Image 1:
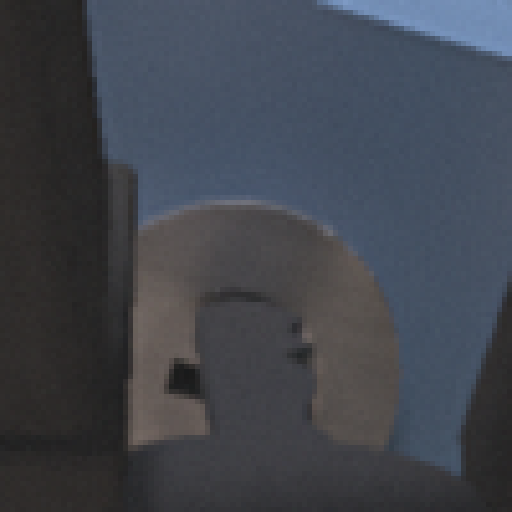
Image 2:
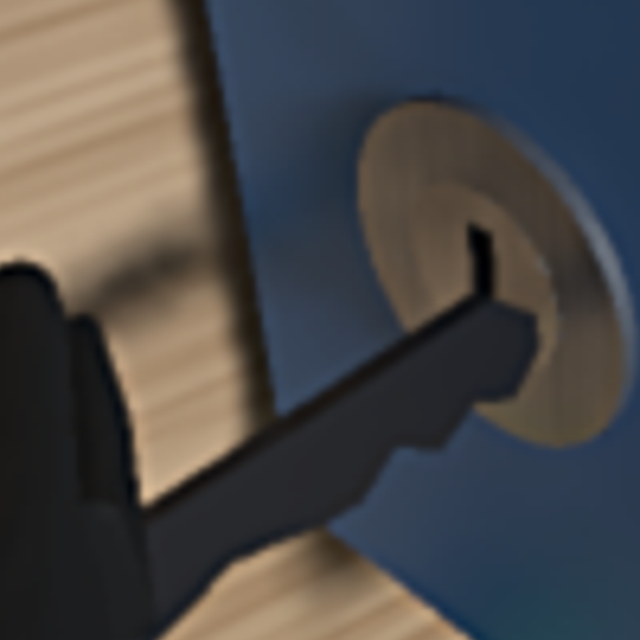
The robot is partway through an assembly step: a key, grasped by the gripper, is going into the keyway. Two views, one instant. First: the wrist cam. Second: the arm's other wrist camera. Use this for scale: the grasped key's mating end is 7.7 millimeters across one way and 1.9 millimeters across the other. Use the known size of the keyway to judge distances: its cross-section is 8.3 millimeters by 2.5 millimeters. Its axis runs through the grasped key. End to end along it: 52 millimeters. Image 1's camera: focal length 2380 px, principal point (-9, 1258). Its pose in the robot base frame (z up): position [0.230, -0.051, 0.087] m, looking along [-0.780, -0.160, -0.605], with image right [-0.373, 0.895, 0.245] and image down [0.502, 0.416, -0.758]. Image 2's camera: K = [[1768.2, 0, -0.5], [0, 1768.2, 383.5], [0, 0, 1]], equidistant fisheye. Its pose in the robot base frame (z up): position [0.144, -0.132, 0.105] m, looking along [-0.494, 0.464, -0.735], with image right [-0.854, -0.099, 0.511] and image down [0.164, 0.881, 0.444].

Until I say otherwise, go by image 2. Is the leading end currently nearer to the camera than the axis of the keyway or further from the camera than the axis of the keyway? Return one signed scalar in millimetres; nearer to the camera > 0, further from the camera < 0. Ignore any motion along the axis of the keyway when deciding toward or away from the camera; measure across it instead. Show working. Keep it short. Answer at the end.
Image 2: leading end at (527, 325), keyway at (483, 278)
Image 1: leading end at (248, 315), keyway at (224, 389)
Let g be the gap along the axis, d the offset away from image 2's camera, and s the offset downward in image 2
s ≈ 4.0 mm
In image 2 it looks -0.8 mm out along the axis: 0.85 g + 0.53 d - 0.01 s = -0.8
In image 1 it looks -4.4 mm out along the axis: 0.32 g + 0.89 d - 0.31 s = -4.4
Solving: g = 1.7 mm, d = -4.2 mm
=> 4.2
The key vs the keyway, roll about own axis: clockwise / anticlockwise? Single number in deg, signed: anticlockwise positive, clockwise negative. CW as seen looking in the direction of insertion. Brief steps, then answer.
Across its leading end, its midline runs from (525, 309) to (530, 341)
Matched to the keyway, that would run from (527, 311) to (528, 340)
So it's rolled about 10° anticlockwise
=> 10
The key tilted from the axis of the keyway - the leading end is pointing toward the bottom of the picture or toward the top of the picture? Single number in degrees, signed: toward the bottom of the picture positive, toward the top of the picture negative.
-1
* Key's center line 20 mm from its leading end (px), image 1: (268, 403)
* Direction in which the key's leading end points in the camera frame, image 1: [0.02, -0.59, 0.81]
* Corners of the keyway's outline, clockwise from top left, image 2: (466, 218), (493, 234), (499, 337), (474, 321)
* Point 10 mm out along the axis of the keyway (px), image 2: (369, 350)
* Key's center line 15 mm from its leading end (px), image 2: (352, 445)
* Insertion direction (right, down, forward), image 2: [0.83, -0.47, 0.29]
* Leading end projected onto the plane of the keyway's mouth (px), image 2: (546, 313)
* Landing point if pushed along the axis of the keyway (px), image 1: (246, 308)
